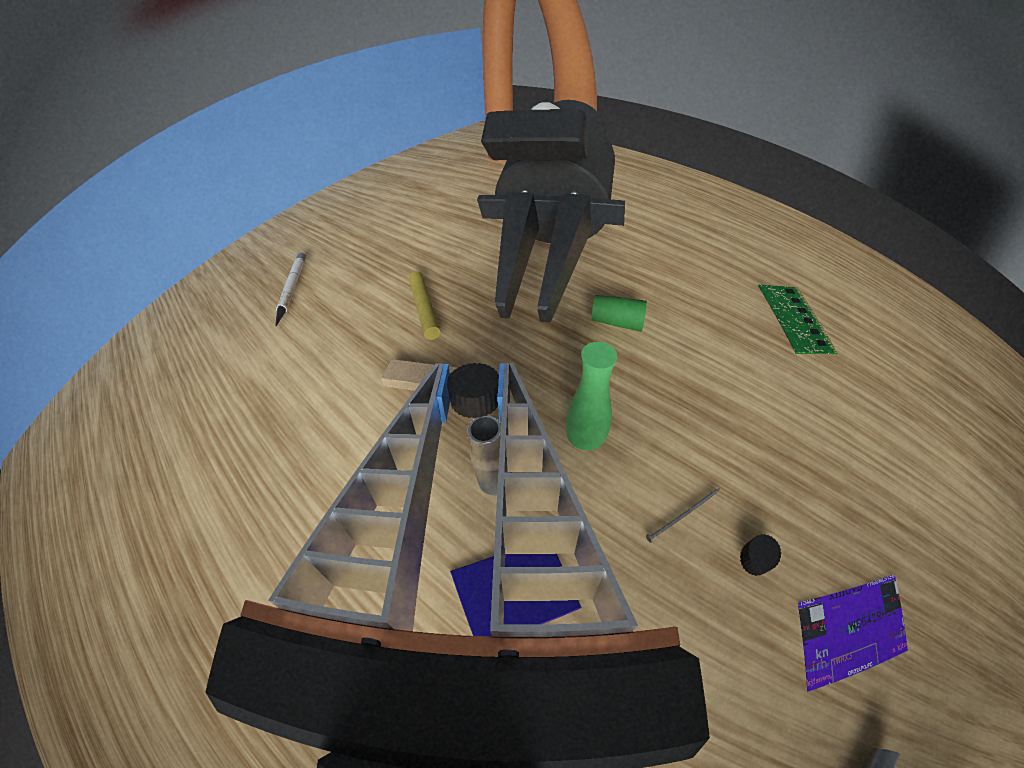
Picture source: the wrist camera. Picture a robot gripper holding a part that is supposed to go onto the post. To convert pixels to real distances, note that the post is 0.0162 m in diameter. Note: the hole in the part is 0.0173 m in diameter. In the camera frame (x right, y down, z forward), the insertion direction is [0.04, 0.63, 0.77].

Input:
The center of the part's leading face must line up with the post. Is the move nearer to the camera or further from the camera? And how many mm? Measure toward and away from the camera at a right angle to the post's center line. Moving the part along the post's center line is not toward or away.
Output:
Further, 0.3 mm

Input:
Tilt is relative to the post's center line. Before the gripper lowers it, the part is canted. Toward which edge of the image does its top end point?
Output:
Right

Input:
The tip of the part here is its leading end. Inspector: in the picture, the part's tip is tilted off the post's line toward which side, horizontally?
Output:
Left

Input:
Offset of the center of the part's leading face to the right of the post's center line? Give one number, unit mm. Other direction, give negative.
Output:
-1.2

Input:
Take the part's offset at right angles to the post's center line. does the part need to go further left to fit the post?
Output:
no

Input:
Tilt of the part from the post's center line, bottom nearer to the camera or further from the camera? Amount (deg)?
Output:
Nearer, 9°

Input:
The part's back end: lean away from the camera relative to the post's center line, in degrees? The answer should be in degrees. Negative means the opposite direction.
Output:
+9
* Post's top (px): [484, 428]
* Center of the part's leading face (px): [475, 399]
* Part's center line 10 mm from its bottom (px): [473, 382]
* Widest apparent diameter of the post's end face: 34 px
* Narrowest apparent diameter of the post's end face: 28 px
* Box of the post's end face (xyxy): [467, 414, 501, 443]
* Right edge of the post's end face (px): [501, 425]
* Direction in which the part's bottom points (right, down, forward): [0.01, 0.75, 0.66]
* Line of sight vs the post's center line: 33°
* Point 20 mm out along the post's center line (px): [479, 403]
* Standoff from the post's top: 23.7 mm
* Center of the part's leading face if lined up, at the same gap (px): [478, 398]
